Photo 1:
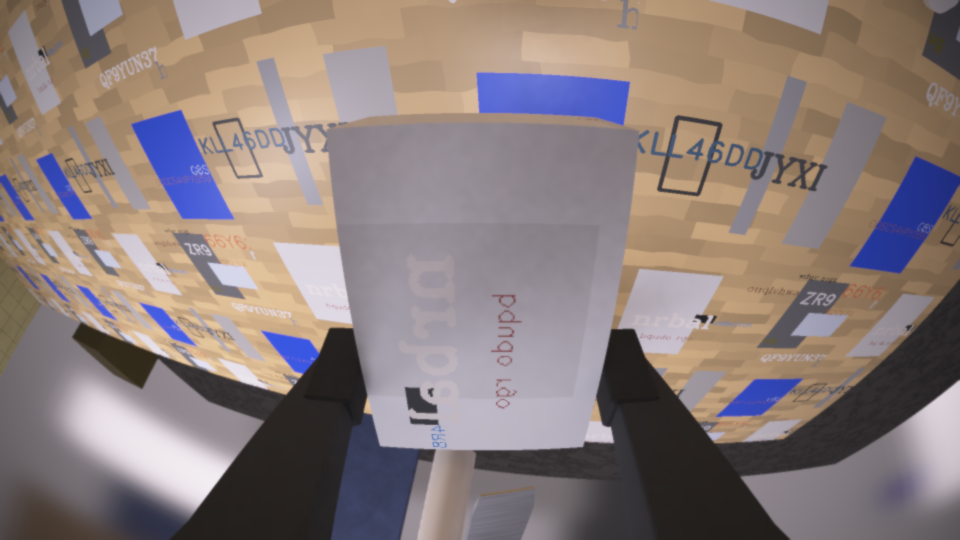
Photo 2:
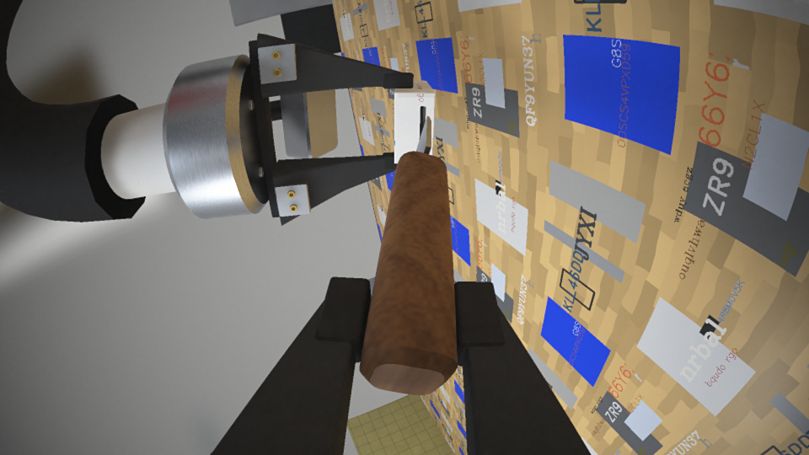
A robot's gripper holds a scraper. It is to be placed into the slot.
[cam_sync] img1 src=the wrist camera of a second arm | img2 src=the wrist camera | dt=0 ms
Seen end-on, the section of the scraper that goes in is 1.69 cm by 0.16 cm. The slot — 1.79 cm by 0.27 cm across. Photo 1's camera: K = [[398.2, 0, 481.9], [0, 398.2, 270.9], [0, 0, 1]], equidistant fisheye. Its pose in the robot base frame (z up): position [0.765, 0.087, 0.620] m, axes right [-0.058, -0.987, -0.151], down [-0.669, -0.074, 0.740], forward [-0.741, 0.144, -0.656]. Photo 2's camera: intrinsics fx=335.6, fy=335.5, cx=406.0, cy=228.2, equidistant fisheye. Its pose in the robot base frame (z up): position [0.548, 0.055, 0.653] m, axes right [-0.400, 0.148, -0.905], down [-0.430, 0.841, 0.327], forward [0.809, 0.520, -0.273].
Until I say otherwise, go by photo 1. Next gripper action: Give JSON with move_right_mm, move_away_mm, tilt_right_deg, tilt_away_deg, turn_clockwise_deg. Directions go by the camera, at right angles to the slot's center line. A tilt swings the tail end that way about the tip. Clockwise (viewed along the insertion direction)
{"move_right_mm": -4.5, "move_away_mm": 2.0, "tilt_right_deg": 7, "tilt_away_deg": 6, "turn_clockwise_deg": -14}

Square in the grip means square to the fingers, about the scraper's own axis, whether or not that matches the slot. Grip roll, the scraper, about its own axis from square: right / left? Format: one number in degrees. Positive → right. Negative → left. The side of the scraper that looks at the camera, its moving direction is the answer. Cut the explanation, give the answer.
14.5

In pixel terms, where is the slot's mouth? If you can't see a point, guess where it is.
(492, 399)

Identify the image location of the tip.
(508, 491)

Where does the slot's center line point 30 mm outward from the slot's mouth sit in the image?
(490, 482)

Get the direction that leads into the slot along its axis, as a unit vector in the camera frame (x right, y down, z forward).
[0.00, -0.90, -0.44]

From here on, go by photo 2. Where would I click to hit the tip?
(422, 132)

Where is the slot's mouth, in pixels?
(422, 124)

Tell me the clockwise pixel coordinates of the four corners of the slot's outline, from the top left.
(420, 106), (426, 106), (424, 142), (419, 142)

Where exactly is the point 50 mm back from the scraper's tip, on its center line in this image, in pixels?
(418, 205)

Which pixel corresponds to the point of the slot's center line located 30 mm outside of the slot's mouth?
(428, 142)

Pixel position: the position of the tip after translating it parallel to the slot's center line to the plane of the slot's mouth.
(418, 115)

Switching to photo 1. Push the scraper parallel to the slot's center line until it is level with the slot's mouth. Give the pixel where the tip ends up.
(515, 407)

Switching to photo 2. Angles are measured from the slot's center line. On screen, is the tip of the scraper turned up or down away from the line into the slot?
up
